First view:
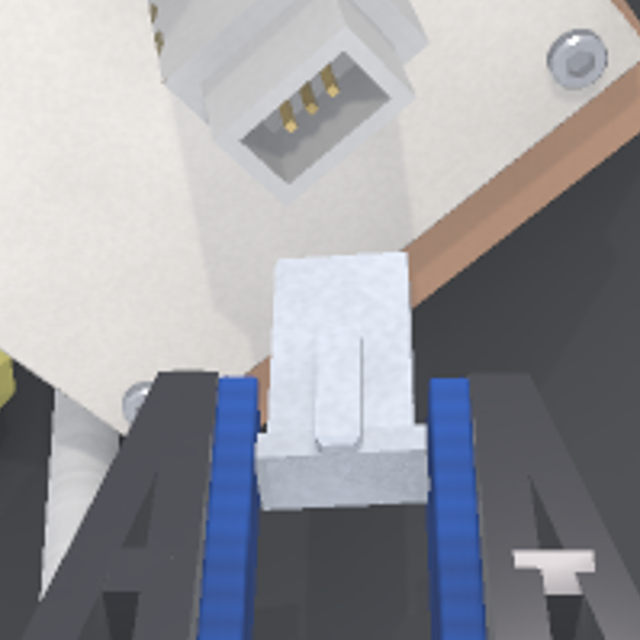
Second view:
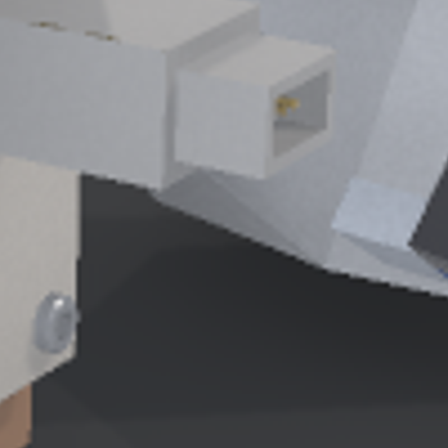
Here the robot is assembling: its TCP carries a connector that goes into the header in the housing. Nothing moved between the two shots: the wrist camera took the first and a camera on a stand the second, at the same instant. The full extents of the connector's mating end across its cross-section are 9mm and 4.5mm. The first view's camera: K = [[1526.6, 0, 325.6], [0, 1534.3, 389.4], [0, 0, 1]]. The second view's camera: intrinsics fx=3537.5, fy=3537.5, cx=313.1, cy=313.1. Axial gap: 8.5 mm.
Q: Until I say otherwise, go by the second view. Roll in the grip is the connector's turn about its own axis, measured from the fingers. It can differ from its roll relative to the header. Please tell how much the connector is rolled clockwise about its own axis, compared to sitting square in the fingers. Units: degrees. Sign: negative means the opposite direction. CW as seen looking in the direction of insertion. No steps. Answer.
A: -5
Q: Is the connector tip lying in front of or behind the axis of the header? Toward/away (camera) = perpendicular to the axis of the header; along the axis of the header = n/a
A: In front
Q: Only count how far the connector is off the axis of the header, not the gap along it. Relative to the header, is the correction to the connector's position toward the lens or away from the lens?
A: Away from the lens
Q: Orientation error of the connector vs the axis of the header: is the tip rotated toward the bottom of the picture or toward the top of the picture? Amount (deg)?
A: 3° up
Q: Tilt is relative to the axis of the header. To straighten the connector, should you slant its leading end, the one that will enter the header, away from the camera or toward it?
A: toward
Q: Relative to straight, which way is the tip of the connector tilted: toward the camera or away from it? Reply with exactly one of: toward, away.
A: away
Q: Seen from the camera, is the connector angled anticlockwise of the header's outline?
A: No
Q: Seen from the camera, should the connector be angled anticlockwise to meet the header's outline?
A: Yes
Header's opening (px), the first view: [315, 119]
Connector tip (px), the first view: [344, 276]
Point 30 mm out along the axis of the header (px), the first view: [402, 390]
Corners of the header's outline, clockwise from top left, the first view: [239, 140], [344, 50], [391, 98], [288, 185]
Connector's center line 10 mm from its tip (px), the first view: [343, 381]
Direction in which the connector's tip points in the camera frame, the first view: [0.01, -0.73, 0.68]
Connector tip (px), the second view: [365, 220]
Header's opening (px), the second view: [301, 113]
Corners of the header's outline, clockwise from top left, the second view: [275, 98], [329, 68], [326, 128], [272, 160]
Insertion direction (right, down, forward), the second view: [-0.89, -0.21, 0.40]
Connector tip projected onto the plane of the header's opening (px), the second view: [272, 199]
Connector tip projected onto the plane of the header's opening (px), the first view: [324, 210]
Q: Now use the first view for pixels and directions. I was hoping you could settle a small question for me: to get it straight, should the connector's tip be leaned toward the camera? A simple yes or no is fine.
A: No
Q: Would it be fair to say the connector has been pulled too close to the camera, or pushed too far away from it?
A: pushed
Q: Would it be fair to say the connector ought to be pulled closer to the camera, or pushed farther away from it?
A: pulled
